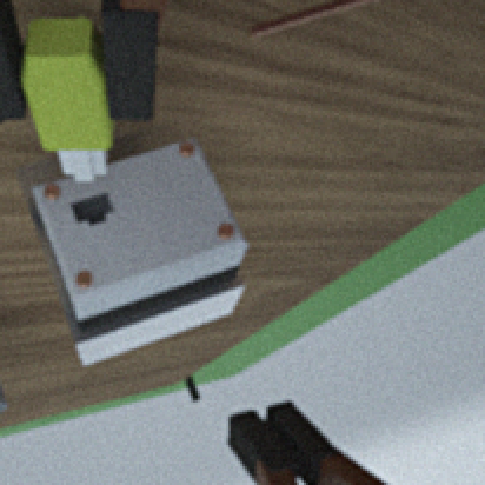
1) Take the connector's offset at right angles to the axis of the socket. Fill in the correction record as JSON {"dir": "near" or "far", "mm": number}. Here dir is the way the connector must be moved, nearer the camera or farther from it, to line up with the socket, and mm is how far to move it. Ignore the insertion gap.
{"dir": "near", "mm": 3.4}

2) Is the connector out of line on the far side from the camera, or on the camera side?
On the far side from the camera, 3.4 mm.

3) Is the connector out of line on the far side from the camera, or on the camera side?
On the far side from the camera, 3.4 mm.

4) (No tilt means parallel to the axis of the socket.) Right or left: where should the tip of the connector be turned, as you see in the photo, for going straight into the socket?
left

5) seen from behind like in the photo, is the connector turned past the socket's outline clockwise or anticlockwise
clockwise
